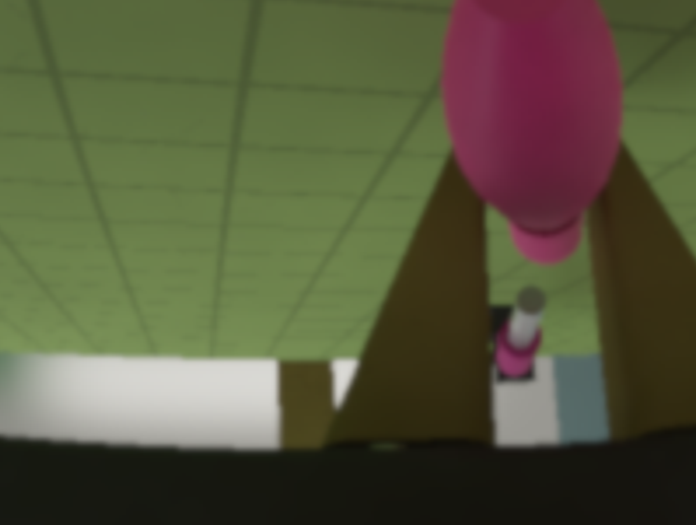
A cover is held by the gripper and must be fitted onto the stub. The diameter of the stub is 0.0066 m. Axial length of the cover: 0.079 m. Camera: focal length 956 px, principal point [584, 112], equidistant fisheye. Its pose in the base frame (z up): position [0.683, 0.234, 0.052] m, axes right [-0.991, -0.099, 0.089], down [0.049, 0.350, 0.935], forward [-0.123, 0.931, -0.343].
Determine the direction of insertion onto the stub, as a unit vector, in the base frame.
[0.00, 1.00, 0.00]
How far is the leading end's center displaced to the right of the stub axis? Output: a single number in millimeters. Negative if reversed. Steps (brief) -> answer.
Leading end at [547, 229], stub at [531, 300]
Gap along the axis ≈ 57.2 mm
Pushed straight on, it lands at [530, 291]
Its miss has a component of 0.7 px to the left
Scale that way ≈ 4.68 px/mm
Offset = 0.7 / 4.68 = 0.1 mm
Final answer: -0.1
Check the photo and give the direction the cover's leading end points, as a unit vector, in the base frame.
[-0.09, 1.00, 0.02]
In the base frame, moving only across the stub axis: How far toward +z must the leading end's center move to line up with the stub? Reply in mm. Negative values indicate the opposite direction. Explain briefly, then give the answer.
Move to the right ≈ 0.1 mm, along [-1.00, 0.00, 0.09]
Move toward the bottom of the picture ≈ 1.9 mm, along [0.09, 0.00, 1.00]
z: 0.1 × 0.09 + 1.9 × 1.0 = 1.9 mm
Final answer: 1.9
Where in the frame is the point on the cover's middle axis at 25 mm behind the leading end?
[541, 182]
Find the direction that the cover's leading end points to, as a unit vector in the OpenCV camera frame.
[-0.01, 0.37, 0.93]
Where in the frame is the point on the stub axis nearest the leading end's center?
[547, 241]
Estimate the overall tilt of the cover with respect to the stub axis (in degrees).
5°
